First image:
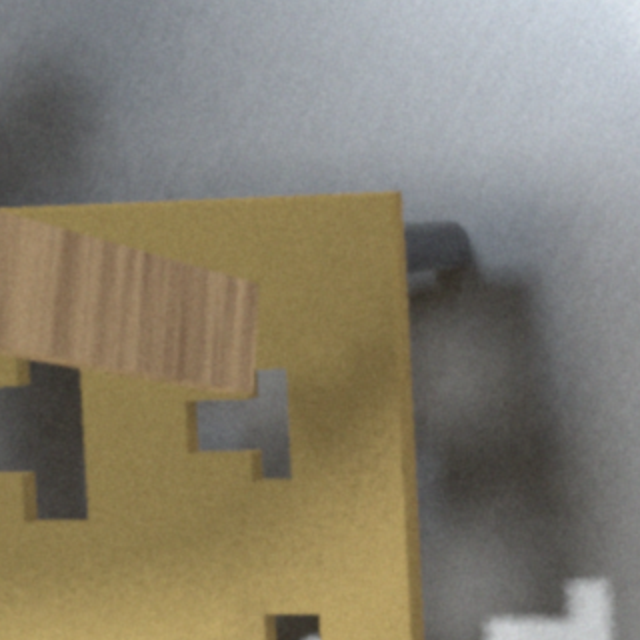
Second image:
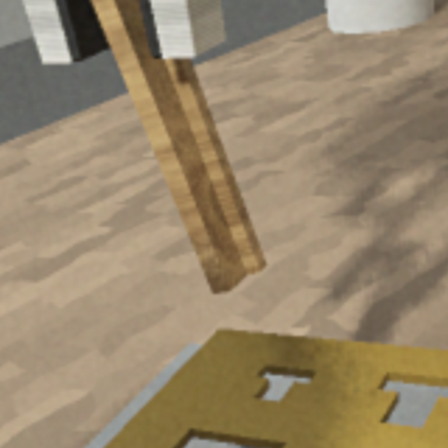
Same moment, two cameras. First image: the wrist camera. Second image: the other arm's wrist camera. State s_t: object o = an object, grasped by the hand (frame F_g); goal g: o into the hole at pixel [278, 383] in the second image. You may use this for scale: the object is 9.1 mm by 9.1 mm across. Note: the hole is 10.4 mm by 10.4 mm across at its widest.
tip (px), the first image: x=206, y=339
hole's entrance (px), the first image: x=237, y=426
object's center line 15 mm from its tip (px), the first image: x=98, y=315
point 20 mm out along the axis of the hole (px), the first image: x=107, y=457
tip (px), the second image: x=233, y=280
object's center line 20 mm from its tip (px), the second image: x=189, y=167
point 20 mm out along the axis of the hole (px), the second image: x=259, y=277
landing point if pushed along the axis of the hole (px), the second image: x=249, y=358
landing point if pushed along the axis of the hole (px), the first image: x=299, y=325
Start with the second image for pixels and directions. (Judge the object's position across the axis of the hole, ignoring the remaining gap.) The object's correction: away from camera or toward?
Toward the camera.
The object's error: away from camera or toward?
Away from the camera.
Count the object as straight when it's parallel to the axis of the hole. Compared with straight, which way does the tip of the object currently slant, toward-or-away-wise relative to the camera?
Toward the camera
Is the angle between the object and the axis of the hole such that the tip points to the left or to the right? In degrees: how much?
right, 10°
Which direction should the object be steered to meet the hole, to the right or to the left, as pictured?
It should be steered to the right.
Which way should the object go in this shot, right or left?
It should go right.
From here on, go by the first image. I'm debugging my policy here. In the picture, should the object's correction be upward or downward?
Downward
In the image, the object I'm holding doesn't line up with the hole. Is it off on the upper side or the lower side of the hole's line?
upper
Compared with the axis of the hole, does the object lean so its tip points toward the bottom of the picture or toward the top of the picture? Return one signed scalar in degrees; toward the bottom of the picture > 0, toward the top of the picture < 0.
+12
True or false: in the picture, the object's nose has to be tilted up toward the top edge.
True
